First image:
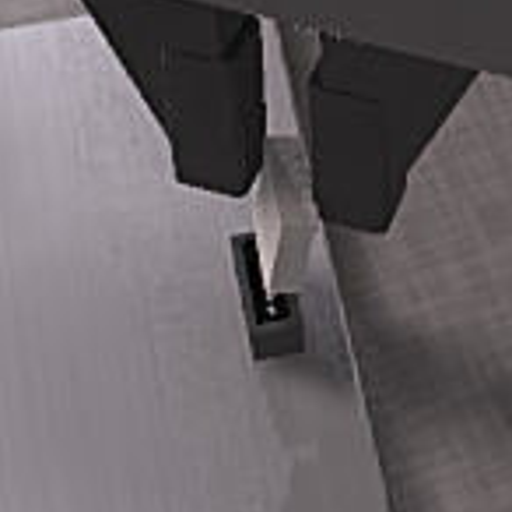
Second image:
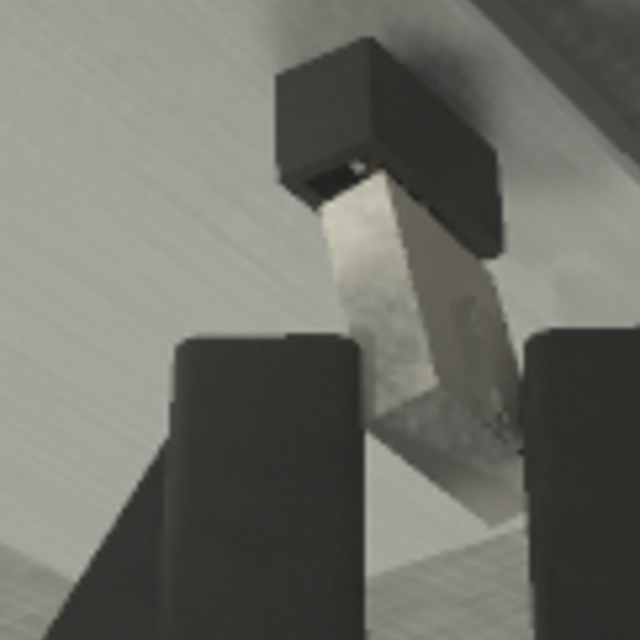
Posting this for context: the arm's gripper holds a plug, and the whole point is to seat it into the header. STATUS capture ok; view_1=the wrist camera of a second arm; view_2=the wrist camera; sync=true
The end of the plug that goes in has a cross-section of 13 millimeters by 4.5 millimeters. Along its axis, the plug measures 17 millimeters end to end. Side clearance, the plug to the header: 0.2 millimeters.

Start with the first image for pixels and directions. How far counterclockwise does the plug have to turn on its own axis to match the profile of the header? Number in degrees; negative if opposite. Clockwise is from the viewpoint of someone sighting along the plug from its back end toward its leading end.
+1

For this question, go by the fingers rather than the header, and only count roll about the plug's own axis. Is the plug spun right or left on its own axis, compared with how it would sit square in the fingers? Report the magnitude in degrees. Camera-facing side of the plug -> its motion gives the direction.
right, 31°

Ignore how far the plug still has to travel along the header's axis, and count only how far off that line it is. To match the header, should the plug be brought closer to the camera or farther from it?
Closer

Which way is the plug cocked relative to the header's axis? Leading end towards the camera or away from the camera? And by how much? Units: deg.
towards, 3°

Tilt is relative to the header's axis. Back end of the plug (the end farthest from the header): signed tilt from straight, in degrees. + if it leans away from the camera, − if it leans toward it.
3°

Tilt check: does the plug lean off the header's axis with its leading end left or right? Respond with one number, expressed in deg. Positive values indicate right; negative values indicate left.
-11

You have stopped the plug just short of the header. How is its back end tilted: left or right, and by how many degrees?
Right, 11°

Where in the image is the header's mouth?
(265, 279)

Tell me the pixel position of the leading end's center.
(275, 254)

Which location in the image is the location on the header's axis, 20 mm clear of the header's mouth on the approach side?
(255, 201)

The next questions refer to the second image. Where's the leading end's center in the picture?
(407, 238)

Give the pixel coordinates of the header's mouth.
(394, 217)

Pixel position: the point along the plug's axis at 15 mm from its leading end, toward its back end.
(459, 434)

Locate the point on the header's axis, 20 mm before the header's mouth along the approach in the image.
(413, 505)

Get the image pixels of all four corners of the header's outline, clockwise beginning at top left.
(302, 181), (369, 154), (482, 250), (418, 274)

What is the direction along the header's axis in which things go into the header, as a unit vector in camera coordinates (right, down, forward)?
[-0.07, -0.81, 0.58]

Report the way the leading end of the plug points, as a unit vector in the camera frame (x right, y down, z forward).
[-0.22, -0.71, 0.67]

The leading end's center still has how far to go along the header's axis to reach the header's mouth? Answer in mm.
3 mm

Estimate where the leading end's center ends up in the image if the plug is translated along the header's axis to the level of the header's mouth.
(405, 195)

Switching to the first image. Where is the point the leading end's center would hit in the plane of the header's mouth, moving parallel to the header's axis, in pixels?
(276, 266)

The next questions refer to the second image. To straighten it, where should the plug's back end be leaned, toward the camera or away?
It should be leaned away from the camera.

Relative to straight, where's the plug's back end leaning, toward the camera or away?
It's leaning toward the camera.
